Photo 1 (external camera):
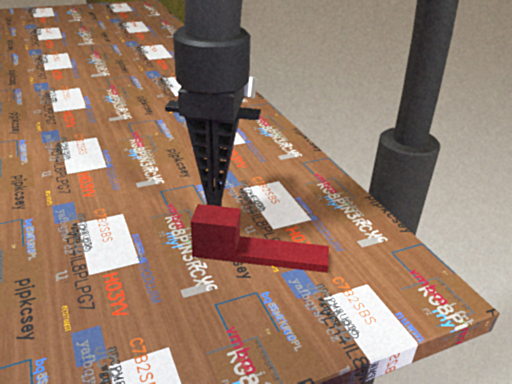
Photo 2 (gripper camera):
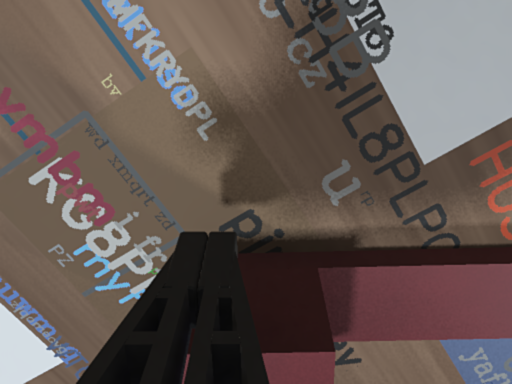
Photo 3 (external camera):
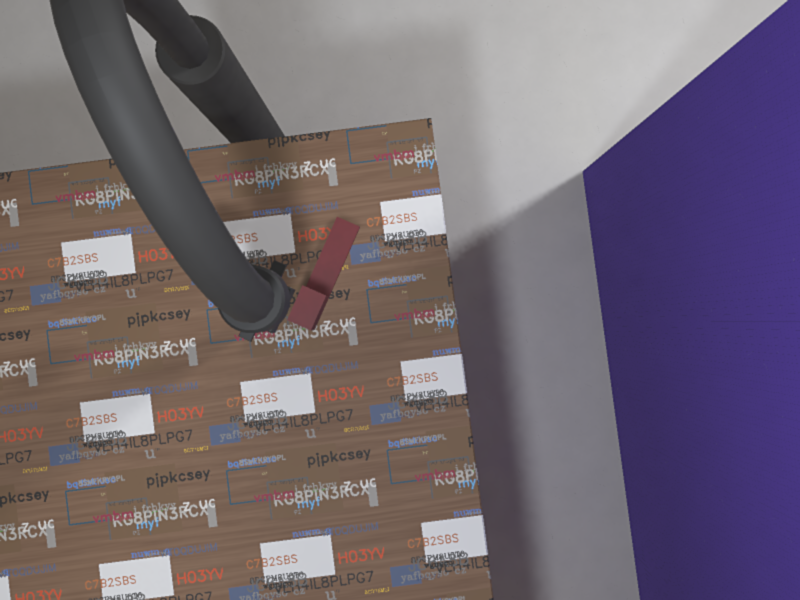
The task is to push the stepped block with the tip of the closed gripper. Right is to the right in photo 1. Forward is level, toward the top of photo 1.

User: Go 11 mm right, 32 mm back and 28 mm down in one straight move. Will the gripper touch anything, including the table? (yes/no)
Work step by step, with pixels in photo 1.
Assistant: Path of the gripper's tip: (214, 207) to (222, 245)
Height above the table: 30 mm to 3 mm
After 20 mm, a finger hits the stepped block at (227, 207).
Answer: yes
